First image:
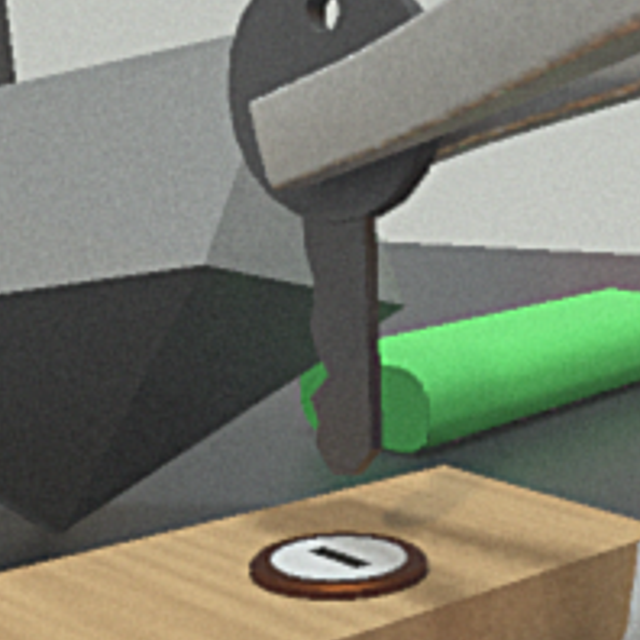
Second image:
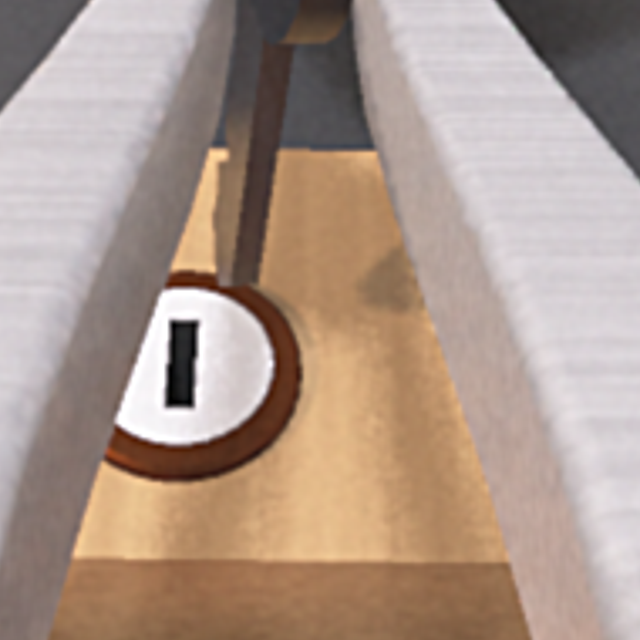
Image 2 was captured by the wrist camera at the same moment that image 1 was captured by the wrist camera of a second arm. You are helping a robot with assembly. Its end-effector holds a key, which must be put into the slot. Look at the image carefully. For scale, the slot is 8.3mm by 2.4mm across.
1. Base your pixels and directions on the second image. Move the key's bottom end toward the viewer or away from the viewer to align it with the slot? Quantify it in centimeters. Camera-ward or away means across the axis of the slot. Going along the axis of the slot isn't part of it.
toward, 0.23 cm

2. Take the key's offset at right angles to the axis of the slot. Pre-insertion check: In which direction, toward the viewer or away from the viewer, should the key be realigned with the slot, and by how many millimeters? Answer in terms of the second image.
Toward the viewer, 2.3 mm

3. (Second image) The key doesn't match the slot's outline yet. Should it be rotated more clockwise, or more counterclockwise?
It should be rotated more clockwise.

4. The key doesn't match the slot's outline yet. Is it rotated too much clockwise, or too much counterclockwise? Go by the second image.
It's rotated too much counterclockwise.
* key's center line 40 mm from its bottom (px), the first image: [333, 75]
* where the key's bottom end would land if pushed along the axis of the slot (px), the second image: [230, 336]
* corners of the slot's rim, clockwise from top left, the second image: [169, 319], [200, 319], [194, 410], [162, 409]
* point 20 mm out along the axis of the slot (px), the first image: [330, 370]

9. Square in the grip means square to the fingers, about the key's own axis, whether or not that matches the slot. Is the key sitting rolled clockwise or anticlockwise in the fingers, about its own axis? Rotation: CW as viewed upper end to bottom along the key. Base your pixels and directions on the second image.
anticlockwise
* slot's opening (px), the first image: [339, 557]
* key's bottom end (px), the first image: [347, 474]
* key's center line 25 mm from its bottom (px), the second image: [266, 10]
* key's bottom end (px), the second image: [230, 273]
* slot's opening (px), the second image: [181, 363]
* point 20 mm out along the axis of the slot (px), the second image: [175, 192]
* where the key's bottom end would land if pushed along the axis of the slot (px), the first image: [351, 544]
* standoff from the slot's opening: 0.80 cm
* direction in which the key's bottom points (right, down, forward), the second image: [-0.12, 0.80, 0.58]

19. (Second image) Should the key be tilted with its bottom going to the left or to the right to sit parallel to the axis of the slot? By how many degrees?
right, 6°

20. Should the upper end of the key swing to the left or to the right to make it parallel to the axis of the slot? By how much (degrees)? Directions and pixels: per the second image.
left, 6°

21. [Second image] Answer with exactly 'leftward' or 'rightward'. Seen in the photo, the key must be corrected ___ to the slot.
leftward

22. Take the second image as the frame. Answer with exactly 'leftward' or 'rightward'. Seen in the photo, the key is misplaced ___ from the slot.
rightward

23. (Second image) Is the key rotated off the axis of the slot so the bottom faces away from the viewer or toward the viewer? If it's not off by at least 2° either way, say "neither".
toward

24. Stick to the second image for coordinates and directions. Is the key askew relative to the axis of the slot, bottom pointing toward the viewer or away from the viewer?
toward

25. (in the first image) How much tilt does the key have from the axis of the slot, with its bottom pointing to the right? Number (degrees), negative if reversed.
-1
